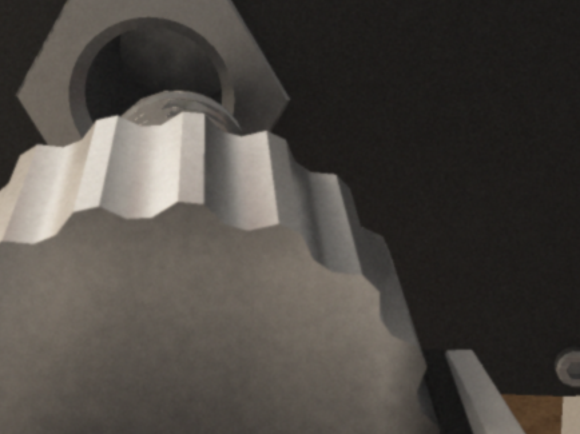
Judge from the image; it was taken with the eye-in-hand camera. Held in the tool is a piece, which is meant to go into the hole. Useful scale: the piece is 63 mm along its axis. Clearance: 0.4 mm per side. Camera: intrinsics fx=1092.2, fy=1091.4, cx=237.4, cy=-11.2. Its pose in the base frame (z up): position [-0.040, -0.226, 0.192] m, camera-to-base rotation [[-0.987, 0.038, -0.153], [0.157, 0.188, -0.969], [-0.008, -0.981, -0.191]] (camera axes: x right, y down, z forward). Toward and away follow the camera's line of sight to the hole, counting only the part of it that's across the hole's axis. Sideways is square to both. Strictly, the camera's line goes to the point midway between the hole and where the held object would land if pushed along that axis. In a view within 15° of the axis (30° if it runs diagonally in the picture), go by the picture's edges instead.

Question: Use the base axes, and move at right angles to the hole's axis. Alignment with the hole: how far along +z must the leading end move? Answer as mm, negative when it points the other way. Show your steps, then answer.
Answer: Move right ≈ -7.0 mm, along [-0.88, 0.21, -0.42]
Move to the far side ≈ -2.5 mm, along [0.41, -0.10, -0.91]
z: -7.0 × -0.42 + -2.5 × -0.91 = 5.2 mm
Answer: 5.2
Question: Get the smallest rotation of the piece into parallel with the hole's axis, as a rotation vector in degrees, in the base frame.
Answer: [4, -1, -6]
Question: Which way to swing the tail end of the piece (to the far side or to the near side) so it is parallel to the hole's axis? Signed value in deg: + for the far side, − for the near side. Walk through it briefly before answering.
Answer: Leading end at (178, 153)
50 mm back along its center line: (165, 365)
If it were straight, that would be at (110, 329)
The difference has a component of 12.2 px to the far side
At about 9.42 px/mm, that's 12.2 / 9.42 = 1.3 mm
Its tail end leans asin(1.3 / 50) = 1° that way, so its leading end points to the near side
Answer: -1
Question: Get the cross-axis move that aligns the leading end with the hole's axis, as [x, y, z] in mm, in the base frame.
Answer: [5.1, -1.2, 5.2]
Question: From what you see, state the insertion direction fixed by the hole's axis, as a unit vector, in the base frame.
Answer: [-0.24, -0.97, 0.00]
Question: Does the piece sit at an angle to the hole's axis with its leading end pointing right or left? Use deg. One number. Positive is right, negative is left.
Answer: -7
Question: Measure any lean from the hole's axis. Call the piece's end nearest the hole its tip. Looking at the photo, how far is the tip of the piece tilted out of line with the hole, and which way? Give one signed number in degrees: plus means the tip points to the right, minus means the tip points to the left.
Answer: -7°
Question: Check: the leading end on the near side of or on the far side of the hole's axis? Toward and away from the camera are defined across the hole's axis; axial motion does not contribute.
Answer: far side
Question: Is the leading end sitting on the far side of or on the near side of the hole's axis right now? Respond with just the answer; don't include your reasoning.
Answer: far side
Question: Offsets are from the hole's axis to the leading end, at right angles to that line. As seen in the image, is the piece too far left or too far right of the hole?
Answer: Too far right
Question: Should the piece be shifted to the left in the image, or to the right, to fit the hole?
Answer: It should be shifted to the left.
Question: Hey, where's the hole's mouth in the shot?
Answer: (151, 98)
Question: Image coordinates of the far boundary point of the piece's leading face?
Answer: (153, 206)
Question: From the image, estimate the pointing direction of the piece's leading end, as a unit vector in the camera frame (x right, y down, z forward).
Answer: [-0.03, -0.27, 0.96]
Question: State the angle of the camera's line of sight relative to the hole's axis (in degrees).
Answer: 19°
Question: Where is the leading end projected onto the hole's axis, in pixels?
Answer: (140, 117)
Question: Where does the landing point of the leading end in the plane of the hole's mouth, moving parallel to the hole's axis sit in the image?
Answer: (186, 132)
